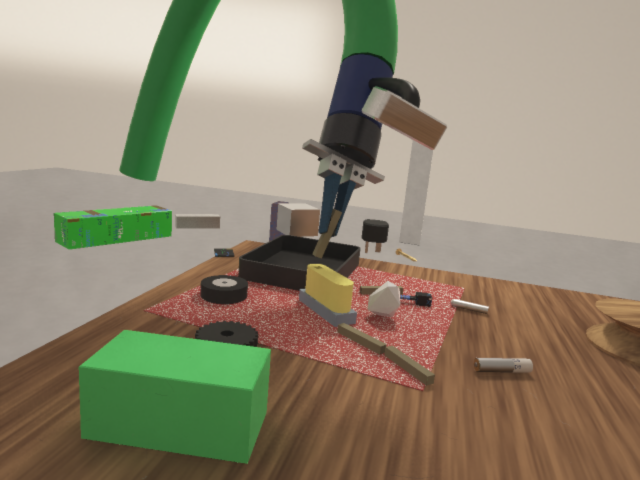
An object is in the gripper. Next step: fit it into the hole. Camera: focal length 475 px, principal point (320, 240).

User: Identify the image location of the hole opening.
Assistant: (318, 267)

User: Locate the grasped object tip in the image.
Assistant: (316, 256)

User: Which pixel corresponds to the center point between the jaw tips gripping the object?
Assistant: (327, 234)

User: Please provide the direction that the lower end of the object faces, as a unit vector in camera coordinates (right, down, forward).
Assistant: [-0.41, 0.91, 0.09]

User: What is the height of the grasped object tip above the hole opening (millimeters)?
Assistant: 12.0 mm

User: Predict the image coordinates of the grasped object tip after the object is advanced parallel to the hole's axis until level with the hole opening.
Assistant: (315, 268)

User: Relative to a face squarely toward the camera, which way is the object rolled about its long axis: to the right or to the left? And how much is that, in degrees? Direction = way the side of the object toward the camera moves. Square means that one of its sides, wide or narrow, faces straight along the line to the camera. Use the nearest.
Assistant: Unclear from this view: somewhere between 3 degrees right and 65 degrees right. I'd look again from closer, or from another side.

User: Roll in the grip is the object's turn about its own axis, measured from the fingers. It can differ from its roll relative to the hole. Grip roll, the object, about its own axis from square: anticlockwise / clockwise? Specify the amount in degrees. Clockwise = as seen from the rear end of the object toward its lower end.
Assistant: Unclear from this view: somewhere between 18 degrees clockwise and 44 degrees anticlockwise. A closer look or another angle would help.

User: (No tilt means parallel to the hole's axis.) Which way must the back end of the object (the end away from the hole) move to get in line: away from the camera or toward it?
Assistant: Toward it

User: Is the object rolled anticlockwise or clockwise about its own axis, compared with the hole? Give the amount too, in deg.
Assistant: Unclear from this view: probably between 48 degrees clockwise and 14 degrees anticlockwise. I'd look again from closer, or from another side.

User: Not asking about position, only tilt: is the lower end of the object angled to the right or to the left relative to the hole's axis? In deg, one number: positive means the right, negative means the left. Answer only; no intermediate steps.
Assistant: -19

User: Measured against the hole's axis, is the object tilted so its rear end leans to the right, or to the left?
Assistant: Right

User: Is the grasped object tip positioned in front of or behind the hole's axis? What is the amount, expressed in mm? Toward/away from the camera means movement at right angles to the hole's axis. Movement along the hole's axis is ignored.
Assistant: Unclear from this view: probably between 11.0 mm in front and 4.0 mm behind. I'd look again from closer, or from another side.
